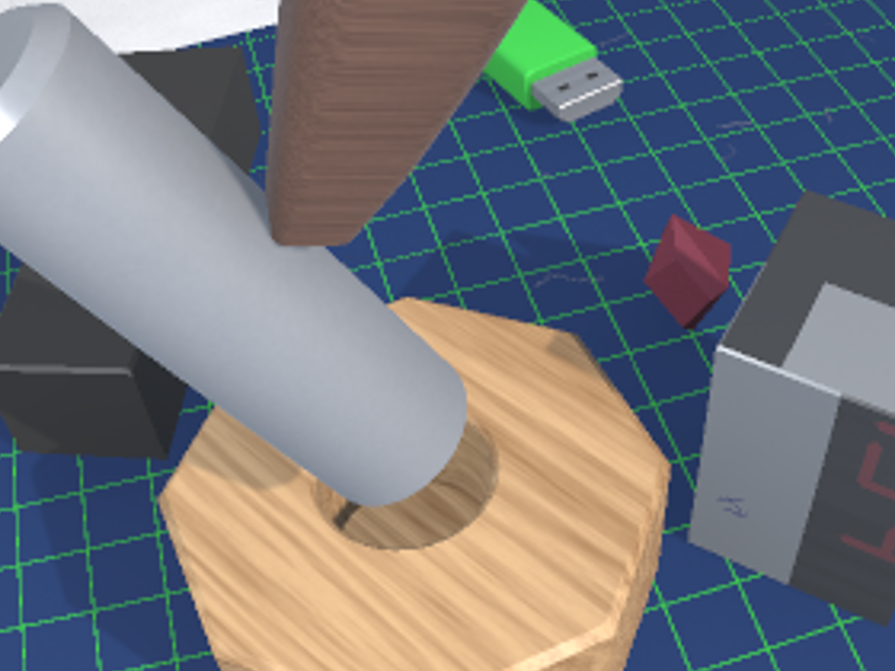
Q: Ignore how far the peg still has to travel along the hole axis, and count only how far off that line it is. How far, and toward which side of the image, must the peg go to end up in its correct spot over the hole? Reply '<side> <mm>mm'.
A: left 0.7mm
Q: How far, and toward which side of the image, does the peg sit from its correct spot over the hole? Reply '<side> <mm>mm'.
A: right 0.7mm
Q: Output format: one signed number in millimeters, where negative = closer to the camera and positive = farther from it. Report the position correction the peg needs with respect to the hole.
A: 4.7
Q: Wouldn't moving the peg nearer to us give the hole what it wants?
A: No
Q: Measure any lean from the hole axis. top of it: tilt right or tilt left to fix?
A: right
